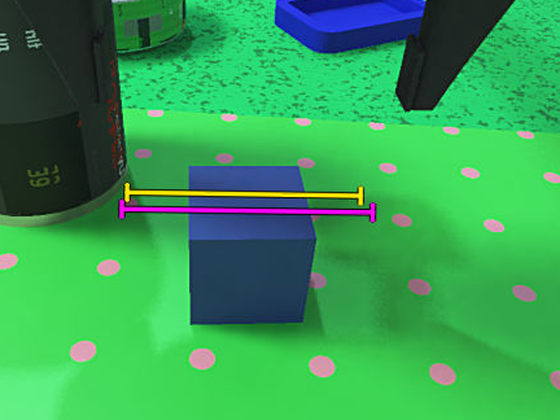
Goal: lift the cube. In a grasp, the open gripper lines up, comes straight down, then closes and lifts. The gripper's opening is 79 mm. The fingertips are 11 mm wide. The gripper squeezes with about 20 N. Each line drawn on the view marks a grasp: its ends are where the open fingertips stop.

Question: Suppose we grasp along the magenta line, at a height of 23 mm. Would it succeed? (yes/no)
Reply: yes
